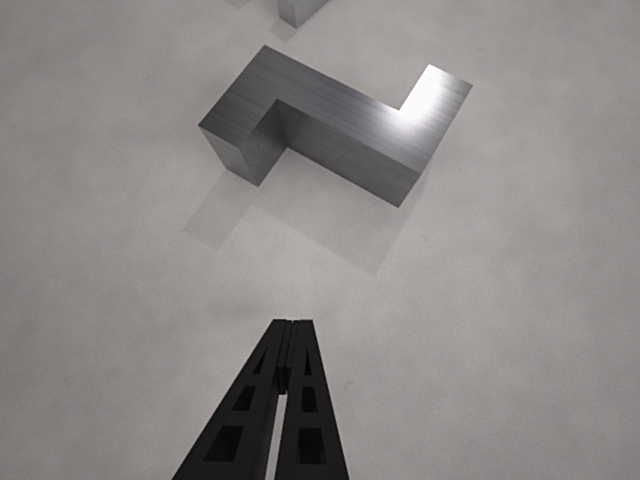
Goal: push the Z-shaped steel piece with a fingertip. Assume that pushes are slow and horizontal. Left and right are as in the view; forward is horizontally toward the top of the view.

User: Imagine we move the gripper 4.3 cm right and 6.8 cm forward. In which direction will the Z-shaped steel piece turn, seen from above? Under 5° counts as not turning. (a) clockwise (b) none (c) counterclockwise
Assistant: c

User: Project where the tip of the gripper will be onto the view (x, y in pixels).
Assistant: [406, 151]

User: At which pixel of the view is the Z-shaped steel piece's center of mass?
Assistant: [335, 131]

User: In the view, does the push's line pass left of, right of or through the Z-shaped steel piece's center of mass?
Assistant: Right of it
